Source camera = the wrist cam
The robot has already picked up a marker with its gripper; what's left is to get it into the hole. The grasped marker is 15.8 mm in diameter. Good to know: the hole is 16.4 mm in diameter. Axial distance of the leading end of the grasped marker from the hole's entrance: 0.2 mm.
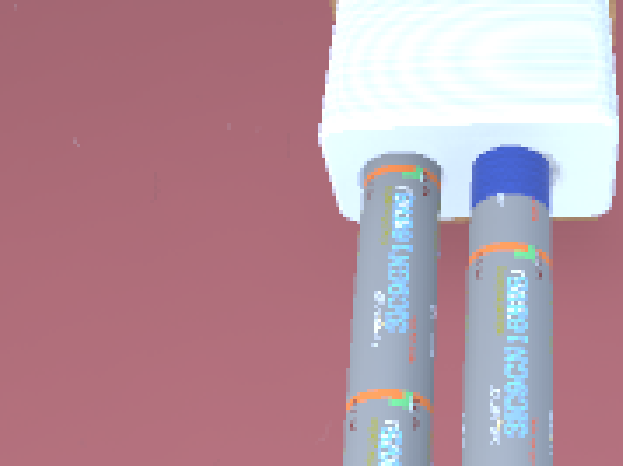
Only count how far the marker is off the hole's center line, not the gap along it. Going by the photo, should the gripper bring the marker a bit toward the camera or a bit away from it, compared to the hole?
A bit away from the camera, 3.3 mm.
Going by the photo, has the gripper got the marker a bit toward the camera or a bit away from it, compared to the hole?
A bit toward the camera, 3.3 mm.
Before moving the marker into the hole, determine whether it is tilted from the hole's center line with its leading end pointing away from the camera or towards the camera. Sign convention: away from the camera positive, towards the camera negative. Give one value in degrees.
-0.1
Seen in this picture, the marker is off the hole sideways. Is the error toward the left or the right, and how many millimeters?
Toward the left, 1.6 mm
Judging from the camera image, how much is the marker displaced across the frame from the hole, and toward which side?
1.6 mm toward the left
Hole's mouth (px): (519, 176)
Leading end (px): (511, 167)
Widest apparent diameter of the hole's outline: 81 px
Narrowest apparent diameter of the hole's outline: 49 px
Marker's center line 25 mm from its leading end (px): (510, 265)
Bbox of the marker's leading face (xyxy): [477, 145, 545, 187]
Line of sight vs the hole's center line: 50.2°
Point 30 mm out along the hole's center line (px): (520, 295)
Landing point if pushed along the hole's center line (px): (511, 166)
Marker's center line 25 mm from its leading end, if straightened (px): (511, 265)
